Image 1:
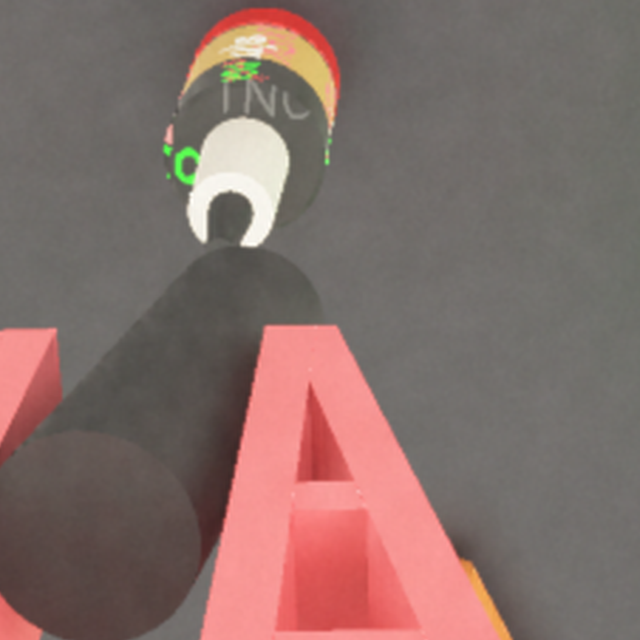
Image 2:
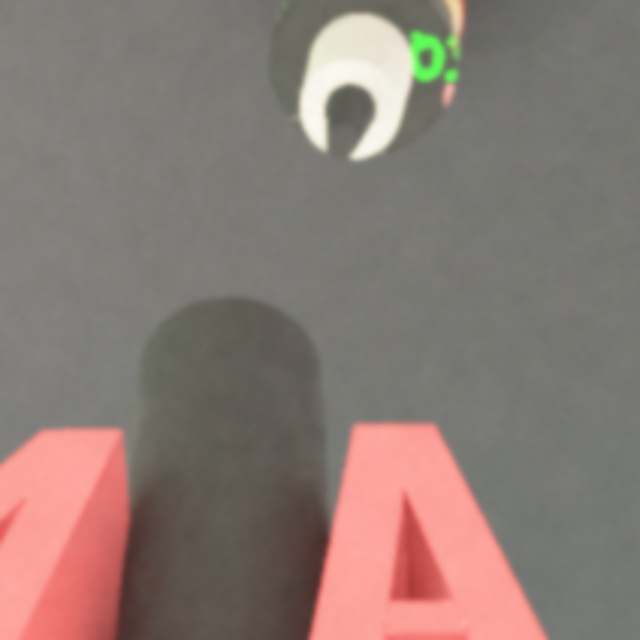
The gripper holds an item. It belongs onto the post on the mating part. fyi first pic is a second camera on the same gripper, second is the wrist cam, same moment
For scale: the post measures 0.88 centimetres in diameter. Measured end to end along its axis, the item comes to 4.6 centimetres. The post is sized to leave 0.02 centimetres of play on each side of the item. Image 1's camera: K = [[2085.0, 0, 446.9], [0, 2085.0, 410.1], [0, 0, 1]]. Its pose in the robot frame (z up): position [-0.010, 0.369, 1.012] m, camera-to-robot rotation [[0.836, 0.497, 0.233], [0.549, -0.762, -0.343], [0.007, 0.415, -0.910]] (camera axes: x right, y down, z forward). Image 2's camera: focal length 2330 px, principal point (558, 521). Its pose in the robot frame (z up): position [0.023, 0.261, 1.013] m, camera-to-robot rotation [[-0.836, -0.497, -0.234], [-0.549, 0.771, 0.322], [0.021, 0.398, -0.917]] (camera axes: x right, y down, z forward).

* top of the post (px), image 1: (220, 252)
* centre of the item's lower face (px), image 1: (245, 323)
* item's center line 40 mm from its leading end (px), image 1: (115, 502)
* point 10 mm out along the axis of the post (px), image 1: (209, 293)
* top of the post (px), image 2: (341, 142)
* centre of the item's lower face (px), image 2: (231, 376)
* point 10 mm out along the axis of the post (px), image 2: (333, 176)
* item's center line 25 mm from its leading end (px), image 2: (227, 589)
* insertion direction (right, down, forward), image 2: [-0.02, -0.40, 0.92]
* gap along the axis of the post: 33.5 mm
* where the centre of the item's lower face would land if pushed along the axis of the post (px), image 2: (277, 228)
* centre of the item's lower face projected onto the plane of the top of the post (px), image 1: (276, 178)
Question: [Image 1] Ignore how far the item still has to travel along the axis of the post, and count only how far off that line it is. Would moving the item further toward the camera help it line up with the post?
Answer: No
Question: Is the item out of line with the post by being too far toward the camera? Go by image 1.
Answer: Yes
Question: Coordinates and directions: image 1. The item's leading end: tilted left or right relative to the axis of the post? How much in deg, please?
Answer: right, 7°
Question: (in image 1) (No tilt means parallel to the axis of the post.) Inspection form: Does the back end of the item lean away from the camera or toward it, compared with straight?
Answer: The back end leans 6° toward the camera.
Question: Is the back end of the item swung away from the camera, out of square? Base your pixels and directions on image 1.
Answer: No
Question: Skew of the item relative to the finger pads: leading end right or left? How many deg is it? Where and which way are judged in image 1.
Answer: right, 6°
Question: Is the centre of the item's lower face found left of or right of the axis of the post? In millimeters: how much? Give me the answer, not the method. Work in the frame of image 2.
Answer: left, 2.9 mm
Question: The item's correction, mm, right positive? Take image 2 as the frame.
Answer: 2.9 mm
